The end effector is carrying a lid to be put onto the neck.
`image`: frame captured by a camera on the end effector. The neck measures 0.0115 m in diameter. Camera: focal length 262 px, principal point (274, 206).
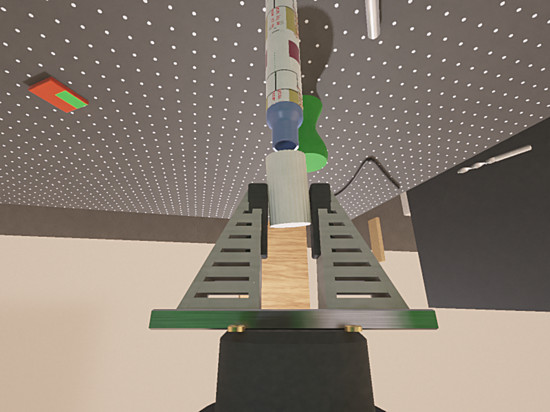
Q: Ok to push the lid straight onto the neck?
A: No. Swing the lid's back end 3° left and 10° toward the camera, pivoting on its leading end. Then push it straight on.
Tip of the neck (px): (285, 146)
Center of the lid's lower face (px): (285, 157)
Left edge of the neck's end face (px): (272, 147)
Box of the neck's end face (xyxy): [272, 139, 298, 153]
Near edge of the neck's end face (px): (285, 139)
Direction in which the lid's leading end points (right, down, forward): [-0.07, -0.98, 0.18]
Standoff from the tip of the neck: 5 mm
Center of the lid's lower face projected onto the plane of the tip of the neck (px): (285, 147)
